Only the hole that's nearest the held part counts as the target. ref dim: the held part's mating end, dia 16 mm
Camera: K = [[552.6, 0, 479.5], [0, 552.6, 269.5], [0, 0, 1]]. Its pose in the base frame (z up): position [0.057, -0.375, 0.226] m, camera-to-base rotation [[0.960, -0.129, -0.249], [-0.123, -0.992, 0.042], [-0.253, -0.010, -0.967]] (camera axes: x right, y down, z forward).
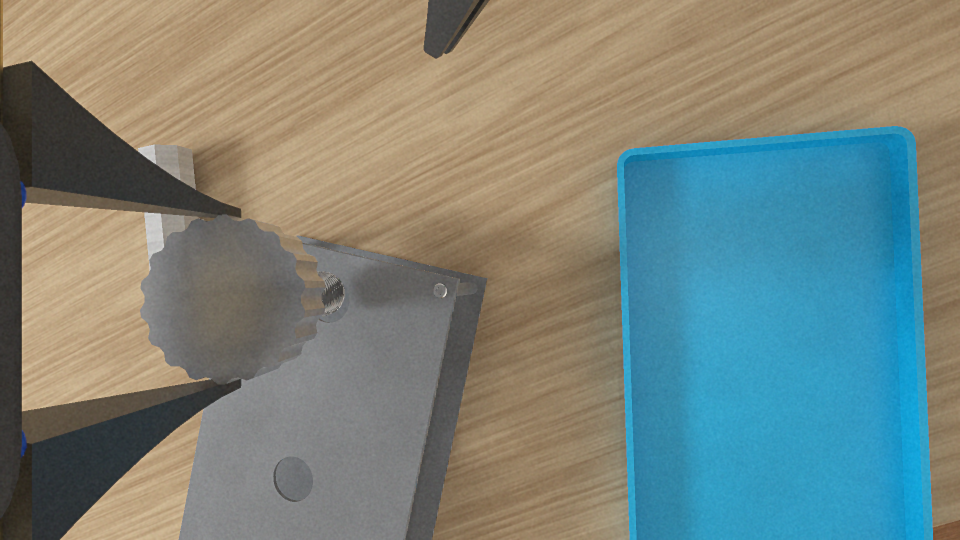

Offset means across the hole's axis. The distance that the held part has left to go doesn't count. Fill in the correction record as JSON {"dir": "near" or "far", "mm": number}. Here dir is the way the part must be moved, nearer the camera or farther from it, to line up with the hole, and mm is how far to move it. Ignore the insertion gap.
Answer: {"dir": "far", "mm": 2.7}
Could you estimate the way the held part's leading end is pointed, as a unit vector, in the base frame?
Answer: [-0.22, 0.01, -0.98]
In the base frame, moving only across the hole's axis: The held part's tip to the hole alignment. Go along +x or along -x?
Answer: -x
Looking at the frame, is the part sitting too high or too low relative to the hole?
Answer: Too high
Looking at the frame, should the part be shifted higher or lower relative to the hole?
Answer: Lower
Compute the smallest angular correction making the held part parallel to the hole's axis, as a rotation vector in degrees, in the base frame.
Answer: [-1, -12, 0]
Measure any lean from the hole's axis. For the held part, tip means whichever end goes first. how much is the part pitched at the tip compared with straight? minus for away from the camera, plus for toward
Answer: -12°
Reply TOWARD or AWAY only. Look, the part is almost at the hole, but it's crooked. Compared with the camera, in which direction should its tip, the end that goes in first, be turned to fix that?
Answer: TOWARD
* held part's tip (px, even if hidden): (324, 293)
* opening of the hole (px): (328, 299)
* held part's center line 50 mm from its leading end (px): (263, 296)
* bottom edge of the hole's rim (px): (330, 322)
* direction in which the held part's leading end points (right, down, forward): [0.04, 0.02, 1.00]
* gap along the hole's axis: 7.6 mm
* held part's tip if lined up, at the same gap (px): (317, 300)
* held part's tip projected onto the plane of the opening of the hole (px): (334, 292)
